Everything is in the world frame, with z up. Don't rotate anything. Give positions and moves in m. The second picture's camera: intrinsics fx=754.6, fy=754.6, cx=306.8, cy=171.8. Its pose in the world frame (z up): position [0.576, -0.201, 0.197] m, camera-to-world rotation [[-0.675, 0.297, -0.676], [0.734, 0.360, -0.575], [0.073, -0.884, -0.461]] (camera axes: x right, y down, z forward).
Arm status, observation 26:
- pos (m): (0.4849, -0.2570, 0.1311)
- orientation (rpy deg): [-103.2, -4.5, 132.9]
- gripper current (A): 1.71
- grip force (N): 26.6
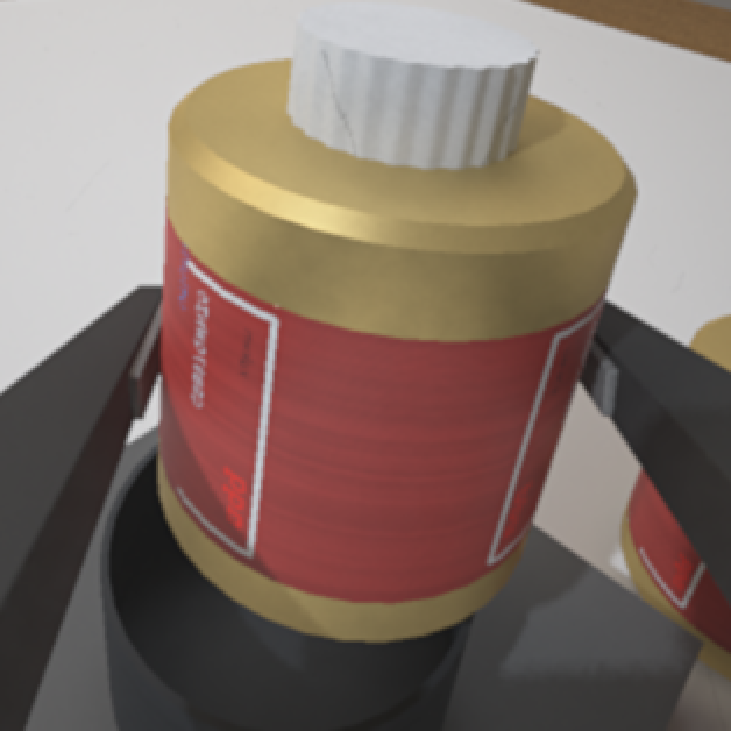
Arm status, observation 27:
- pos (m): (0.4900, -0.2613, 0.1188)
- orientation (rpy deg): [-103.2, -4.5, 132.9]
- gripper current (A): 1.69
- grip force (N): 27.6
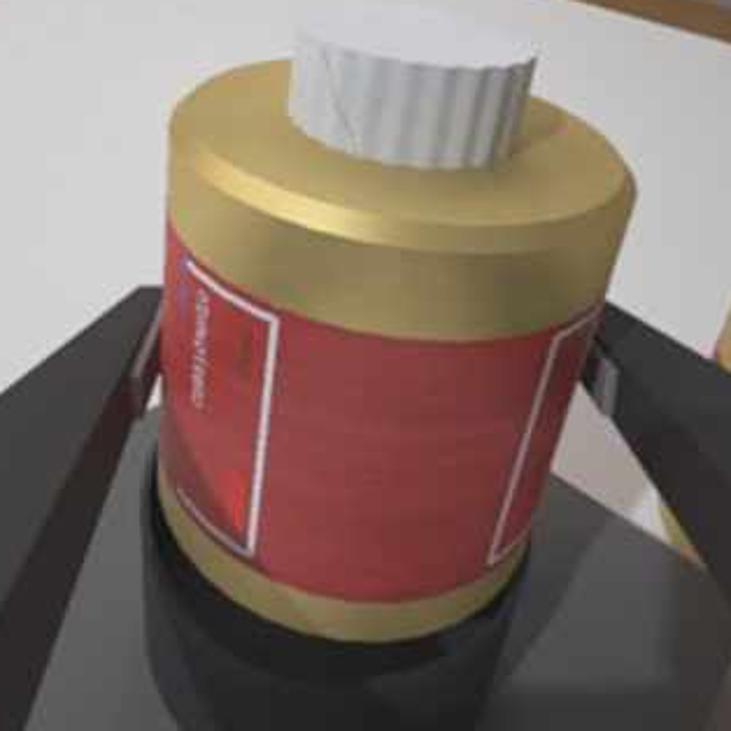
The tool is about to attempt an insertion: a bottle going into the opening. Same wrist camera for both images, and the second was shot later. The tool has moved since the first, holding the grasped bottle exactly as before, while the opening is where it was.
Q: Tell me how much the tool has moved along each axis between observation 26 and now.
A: (0.0051, -0.0043, -0.0123)
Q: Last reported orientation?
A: [-103.2, -4.5, 132.9]
